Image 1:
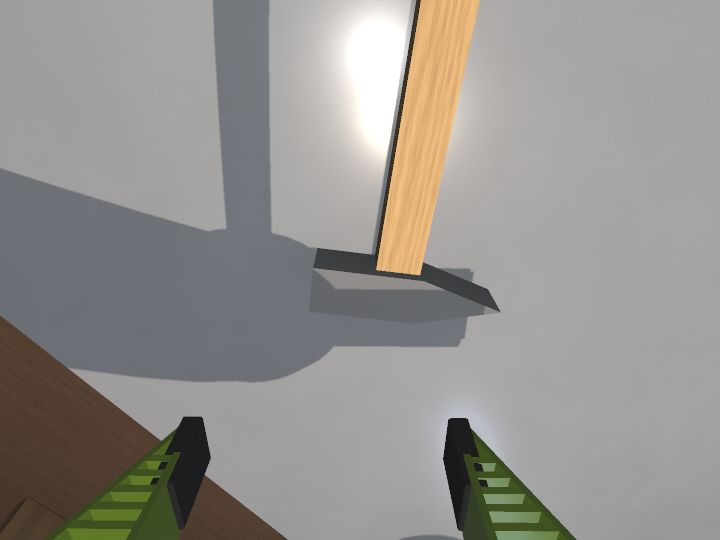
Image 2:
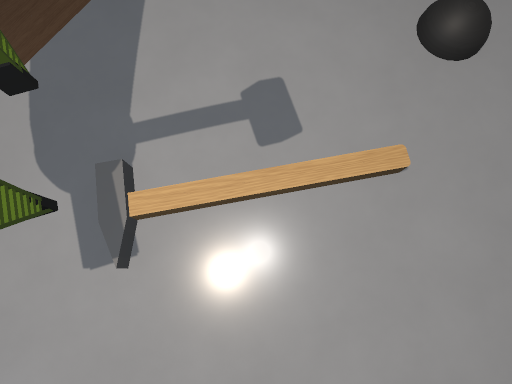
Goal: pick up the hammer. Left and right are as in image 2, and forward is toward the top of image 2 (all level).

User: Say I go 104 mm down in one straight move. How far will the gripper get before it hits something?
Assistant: About 72 mm
